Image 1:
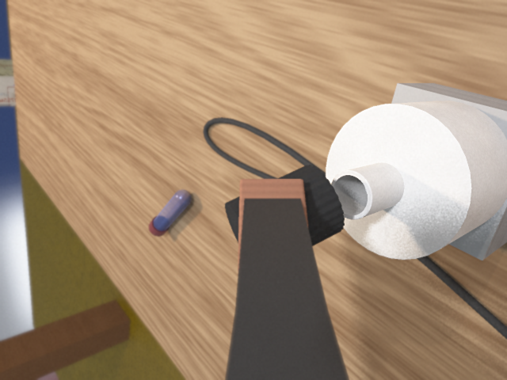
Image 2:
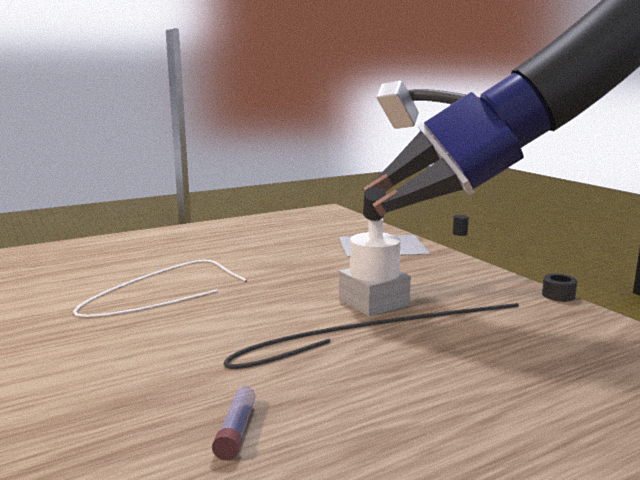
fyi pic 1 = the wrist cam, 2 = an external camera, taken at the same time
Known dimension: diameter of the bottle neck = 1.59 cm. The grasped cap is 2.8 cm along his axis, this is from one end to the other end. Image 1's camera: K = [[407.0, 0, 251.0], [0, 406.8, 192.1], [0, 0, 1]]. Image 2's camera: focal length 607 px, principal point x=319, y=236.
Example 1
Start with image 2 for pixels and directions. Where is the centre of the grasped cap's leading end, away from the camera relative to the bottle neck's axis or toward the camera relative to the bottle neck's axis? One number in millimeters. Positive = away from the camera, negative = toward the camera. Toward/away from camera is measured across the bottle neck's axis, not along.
-4.2
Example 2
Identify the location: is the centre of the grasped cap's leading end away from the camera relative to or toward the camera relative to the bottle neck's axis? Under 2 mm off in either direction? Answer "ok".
toward
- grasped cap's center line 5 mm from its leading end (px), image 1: x=308, y=205
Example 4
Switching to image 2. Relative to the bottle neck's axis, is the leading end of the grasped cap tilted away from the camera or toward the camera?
away
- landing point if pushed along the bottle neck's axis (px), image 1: x=336, y=194
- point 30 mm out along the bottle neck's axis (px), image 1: x=283, y=215
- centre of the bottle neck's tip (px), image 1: x=349, y=195
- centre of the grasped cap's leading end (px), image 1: x=322, y=198
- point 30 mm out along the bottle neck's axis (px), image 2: x=376, y=192
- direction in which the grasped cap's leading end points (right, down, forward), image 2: [0.01, 0.70, 0.71]
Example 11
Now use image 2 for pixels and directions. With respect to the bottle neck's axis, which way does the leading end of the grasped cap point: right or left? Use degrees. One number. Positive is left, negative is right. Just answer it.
2
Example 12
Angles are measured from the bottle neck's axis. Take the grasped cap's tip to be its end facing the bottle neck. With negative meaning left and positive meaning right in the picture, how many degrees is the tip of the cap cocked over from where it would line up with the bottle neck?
-2°
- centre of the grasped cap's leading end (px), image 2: x=373, y=213
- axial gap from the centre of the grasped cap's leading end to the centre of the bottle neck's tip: 7.4 mm
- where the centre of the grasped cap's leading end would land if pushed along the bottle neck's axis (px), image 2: x=373, y=220
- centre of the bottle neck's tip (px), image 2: x=375, y=219
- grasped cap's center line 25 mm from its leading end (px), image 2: x=375, y=196
